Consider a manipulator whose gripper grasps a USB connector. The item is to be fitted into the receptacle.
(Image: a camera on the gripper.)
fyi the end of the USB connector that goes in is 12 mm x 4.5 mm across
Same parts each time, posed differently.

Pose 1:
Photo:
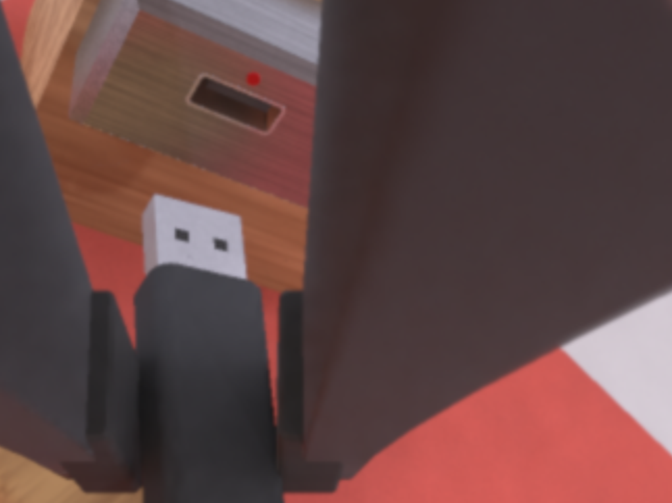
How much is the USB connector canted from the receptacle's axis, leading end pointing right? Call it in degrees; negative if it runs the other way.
-5.5

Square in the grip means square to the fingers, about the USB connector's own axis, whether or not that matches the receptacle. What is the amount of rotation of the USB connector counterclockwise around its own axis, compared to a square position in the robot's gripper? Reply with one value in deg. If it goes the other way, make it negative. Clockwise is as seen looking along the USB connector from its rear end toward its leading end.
-27.2
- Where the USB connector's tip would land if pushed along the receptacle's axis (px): (197, 89)

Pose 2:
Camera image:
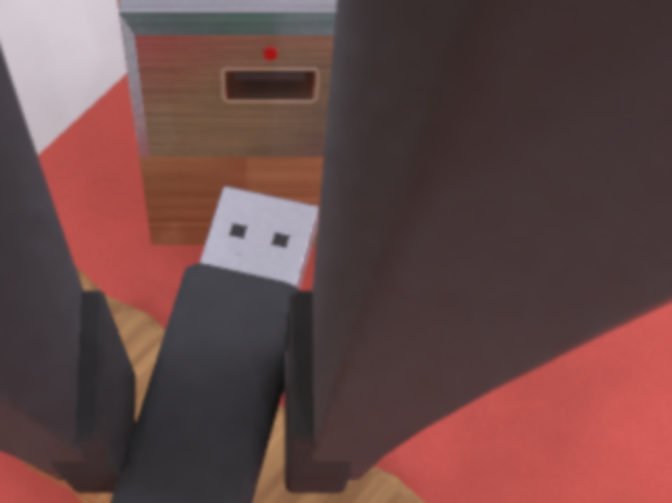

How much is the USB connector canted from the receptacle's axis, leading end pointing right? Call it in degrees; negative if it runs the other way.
+14.9

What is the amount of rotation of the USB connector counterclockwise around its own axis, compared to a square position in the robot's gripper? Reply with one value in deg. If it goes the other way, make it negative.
+1.5
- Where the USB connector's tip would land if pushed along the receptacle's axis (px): (271, 66)

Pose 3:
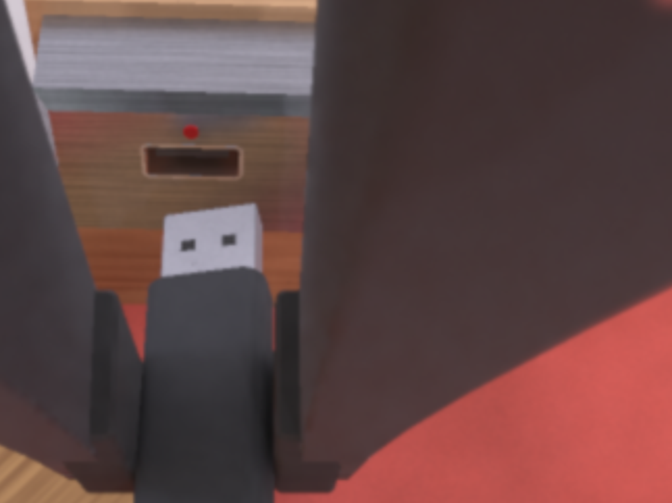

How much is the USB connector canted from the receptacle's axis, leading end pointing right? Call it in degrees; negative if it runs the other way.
0.0

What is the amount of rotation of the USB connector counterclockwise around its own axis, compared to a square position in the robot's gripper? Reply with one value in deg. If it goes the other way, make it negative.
+10.9
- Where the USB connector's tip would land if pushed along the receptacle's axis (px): (215, 168)

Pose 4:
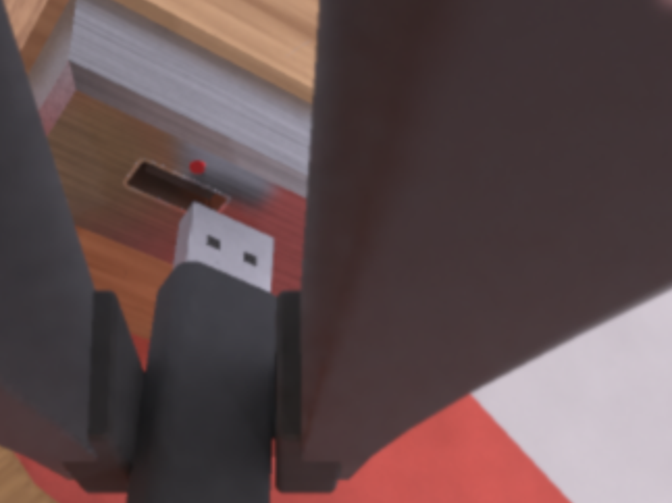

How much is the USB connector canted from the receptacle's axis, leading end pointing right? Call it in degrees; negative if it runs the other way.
+3.4

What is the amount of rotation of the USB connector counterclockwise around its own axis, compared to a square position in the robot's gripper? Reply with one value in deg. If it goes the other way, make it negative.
-29.8
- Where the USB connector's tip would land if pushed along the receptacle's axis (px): (227, 209)

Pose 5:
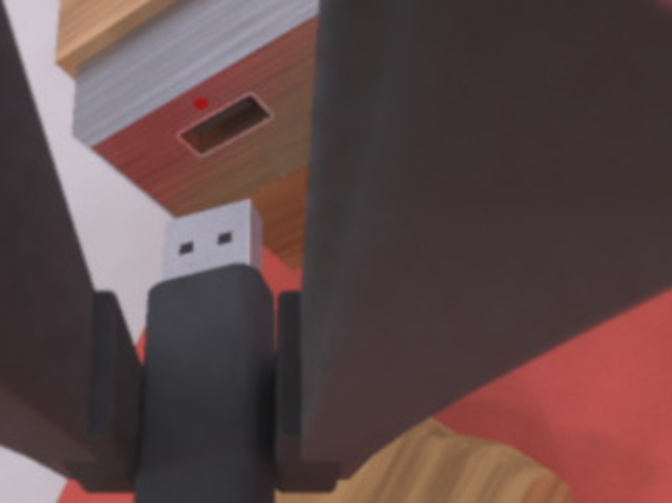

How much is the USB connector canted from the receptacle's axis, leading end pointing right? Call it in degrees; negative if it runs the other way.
+1.8

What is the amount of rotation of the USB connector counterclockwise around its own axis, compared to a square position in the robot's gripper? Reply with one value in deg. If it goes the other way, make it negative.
+20.7
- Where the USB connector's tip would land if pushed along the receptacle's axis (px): (212, 113)

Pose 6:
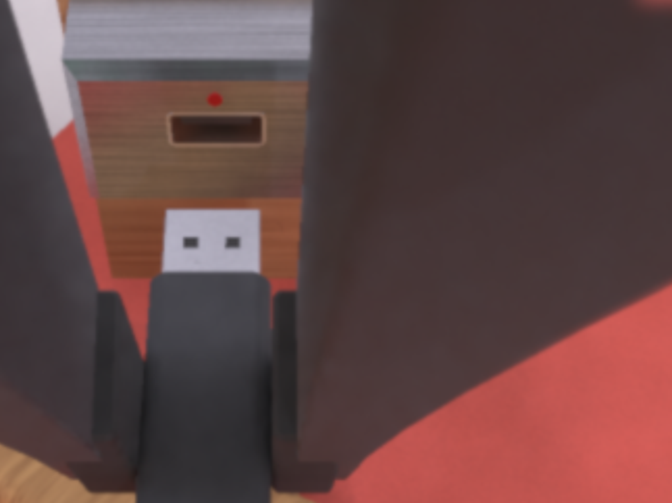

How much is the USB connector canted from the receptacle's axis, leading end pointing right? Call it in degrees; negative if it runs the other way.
0.0

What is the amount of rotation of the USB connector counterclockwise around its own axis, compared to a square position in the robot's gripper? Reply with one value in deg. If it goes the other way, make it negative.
0.0
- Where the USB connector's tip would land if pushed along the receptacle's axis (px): (216, 129)

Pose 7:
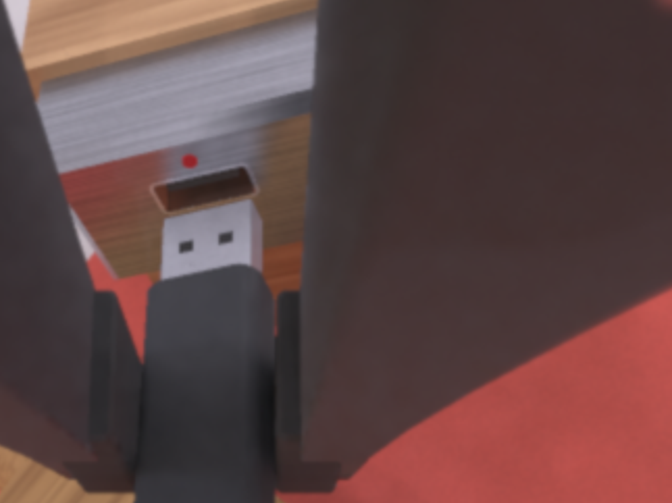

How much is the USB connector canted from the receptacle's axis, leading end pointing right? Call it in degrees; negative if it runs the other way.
-0.1

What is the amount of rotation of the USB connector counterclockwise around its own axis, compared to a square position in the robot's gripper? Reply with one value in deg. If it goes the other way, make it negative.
+18.1
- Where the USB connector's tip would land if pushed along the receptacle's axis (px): (213, 203)

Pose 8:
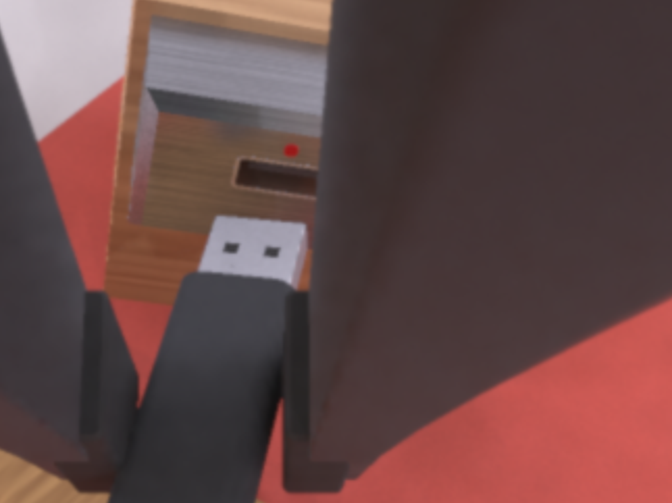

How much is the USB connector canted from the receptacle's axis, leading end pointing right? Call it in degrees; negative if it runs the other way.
+11.8

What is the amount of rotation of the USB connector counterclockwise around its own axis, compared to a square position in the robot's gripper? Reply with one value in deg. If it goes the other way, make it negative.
+4.2
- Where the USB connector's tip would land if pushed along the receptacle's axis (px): (262, 173)
